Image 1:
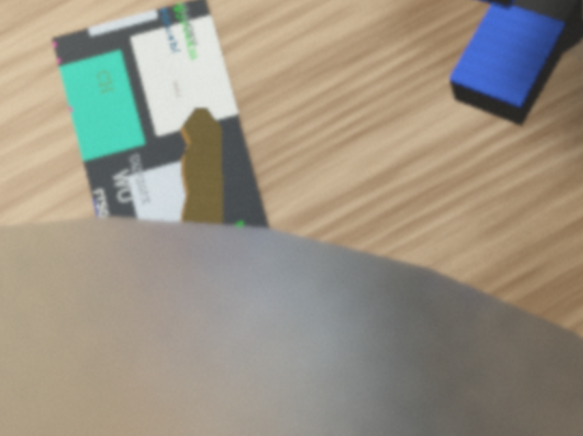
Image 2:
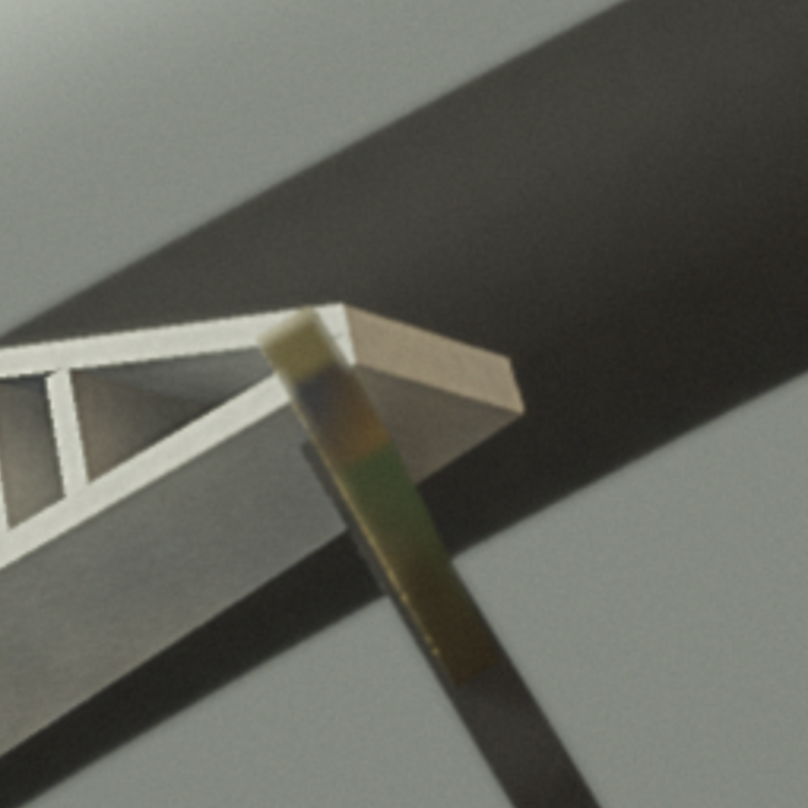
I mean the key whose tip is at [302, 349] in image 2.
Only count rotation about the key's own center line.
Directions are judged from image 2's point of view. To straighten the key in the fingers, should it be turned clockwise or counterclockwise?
clockwise
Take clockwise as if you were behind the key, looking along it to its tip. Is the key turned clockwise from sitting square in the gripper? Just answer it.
yes
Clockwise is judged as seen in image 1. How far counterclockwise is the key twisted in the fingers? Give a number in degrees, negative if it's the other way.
-16
